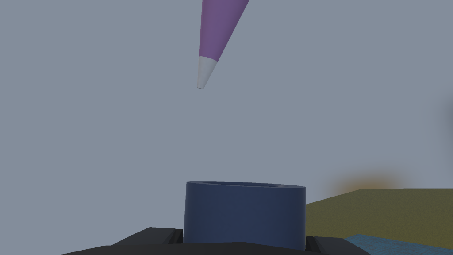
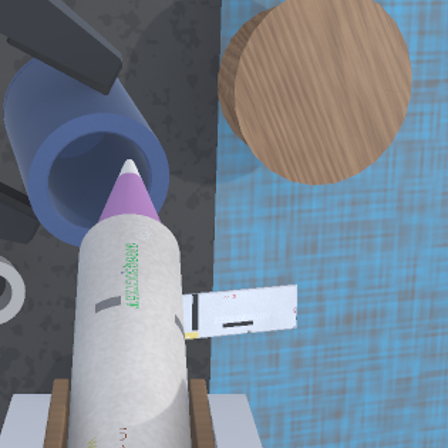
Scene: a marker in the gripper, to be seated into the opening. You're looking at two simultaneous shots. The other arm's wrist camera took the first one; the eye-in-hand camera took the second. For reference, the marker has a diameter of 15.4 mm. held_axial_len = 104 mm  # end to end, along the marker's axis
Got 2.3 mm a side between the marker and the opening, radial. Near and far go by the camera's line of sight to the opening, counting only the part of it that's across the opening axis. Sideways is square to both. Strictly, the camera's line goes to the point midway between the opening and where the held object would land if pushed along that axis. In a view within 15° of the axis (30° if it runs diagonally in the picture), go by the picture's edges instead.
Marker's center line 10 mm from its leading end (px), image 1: (211, 47)
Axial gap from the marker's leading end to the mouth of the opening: 0.0219 m
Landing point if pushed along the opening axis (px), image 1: (195, 182)
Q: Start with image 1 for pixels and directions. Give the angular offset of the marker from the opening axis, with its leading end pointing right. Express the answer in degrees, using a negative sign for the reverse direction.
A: -13
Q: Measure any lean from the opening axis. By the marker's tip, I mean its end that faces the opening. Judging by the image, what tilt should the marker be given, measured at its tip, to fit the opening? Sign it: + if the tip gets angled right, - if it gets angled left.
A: 13°
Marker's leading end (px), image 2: (129, 163)
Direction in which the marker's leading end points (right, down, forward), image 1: [-0.26, 0.96, -0.01]
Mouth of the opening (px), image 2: (99, 182)
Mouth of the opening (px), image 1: (245, 184)
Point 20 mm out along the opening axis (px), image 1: (248, 101)
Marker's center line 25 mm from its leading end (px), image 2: (129, 245)
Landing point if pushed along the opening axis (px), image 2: (105, 121)
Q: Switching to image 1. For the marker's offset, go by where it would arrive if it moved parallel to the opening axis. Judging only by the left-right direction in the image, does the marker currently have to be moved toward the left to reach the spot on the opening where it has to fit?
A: No
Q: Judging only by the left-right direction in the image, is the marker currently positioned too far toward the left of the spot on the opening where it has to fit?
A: Yes
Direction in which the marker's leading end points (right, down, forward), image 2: [0.00, -0.64, 0.77]
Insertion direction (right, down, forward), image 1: [-0.04, 0.99, -0.14]
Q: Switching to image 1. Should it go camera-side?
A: No.
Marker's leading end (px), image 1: (200, 88)
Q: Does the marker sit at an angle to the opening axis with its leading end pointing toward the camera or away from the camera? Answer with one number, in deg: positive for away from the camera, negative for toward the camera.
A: +7
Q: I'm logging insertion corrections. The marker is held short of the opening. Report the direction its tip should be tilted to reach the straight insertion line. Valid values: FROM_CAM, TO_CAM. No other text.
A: TO_CAM
